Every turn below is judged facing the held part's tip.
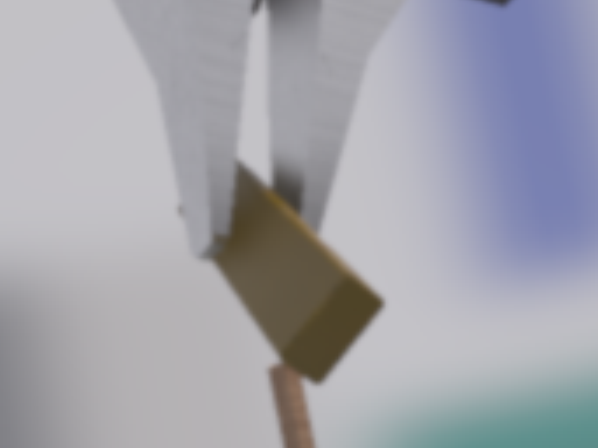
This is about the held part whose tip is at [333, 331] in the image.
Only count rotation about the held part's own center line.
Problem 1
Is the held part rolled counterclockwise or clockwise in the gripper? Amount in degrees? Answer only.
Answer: Clockwise, 25 degrees
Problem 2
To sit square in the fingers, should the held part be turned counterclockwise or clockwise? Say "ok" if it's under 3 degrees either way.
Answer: Counterclockwise
